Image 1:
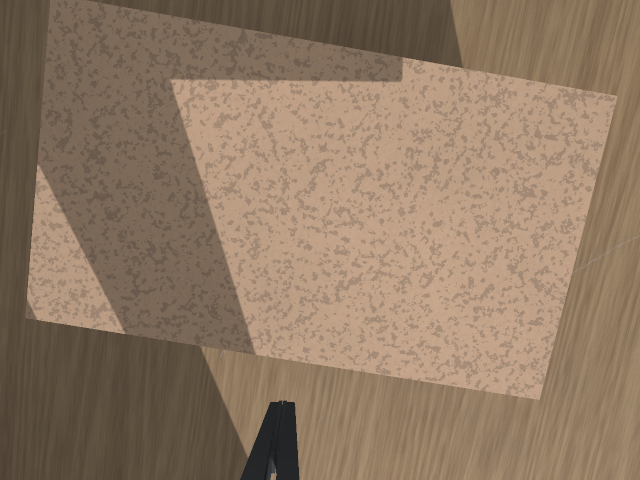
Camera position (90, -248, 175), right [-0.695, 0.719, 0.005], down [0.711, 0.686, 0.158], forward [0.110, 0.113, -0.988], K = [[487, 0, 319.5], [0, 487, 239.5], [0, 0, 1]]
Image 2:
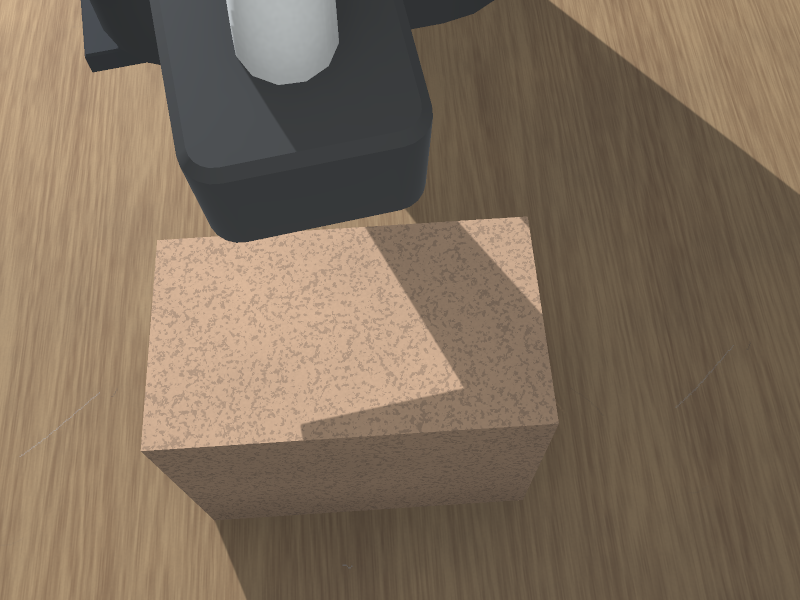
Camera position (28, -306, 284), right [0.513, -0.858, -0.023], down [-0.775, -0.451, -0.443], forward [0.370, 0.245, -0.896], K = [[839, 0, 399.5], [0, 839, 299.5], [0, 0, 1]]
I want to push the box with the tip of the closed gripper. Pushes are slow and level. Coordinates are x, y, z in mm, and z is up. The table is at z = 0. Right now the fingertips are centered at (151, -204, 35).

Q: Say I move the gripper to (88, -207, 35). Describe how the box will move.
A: It slides, and turns counterclockwise by about 25° (seen from above).
